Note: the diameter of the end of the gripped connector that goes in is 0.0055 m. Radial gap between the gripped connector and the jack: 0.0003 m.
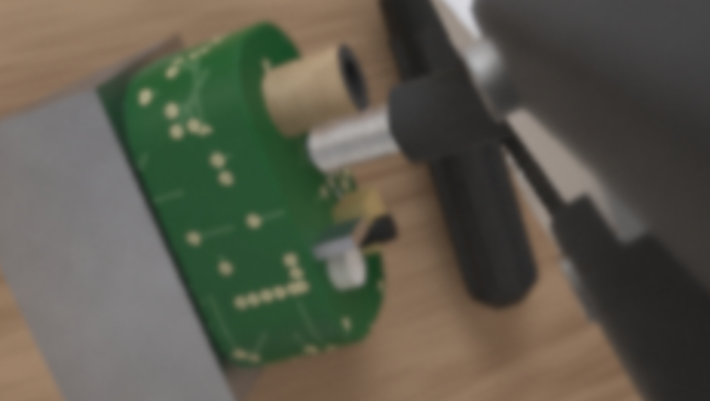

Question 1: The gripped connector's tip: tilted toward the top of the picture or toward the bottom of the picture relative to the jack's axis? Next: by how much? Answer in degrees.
Up, 2°

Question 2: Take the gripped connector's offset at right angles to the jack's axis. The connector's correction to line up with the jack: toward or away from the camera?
Away

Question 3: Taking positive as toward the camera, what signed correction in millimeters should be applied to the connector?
-40.3 mm

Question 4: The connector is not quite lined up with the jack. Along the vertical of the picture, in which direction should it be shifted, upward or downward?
Upward

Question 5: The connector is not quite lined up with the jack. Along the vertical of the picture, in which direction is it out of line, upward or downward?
Downward

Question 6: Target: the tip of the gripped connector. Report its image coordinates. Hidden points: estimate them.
(316, 150)

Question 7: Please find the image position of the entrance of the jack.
(353, 78)

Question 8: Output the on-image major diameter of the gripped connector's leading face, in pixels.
35 px

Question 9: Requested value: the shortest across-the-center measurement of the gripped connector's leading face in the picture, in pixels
15 px

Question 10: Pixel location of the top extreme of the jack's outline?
(346, 58)

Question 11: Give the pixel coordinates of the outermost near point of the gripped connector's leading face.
(309, 153)

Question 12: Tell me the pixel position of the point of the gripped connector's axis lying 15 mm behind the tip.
(439, 114)

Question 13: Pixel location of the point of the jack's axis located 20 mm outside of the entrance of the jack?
(481, 32)

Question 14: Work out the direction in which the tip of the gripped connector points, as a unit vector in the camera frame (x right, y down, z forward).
[-0.80, 0.32, 0.50]

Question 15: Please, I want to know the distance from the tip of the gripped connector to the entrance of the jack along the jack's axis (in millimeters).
6.5 mm

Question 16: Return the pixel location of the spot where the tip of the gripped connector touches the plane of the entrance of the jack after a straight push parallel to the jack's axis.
(265, 167)

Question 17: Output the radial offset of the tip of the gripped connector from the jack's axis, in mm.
40.9 mm
